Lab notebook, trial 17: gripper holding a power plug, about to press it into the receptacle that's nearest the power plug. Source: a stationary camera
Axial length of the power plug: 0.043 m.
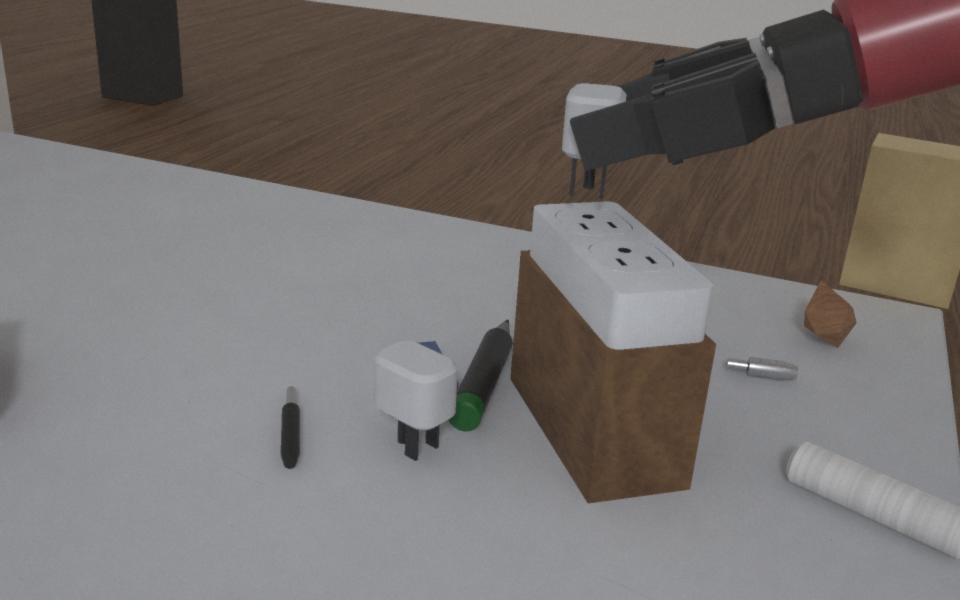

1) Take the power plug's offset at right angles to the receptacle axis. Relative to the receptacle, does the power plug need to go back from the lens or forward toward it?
Forward toward the lens, 6 mm.

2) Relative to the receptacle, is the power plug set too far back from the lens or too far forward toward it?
Too far back from the lens, 6 mm.

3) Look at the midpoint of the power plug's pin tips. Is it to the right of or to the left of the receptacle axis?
left

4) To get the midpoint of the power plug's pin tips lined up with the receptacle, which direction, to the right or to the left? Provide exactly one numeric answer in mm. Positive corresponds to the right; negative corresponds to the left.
4

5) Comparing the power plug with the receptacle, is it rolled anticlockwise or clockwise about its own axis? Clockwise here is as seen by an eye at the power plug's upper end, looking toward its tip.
clockwise

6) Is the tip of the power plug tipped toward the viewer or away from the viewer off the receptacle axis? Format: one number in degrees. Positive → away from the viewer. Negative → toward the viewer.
-1
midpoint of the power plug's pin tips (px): (587, 191)
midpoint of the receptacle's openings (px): (593, 221)
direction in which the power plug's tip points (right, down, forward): [-0.05, 0.91, 0.40]
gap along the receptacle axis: 11 mm
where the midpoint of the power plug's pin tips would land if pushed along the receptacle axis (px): (584, 215)
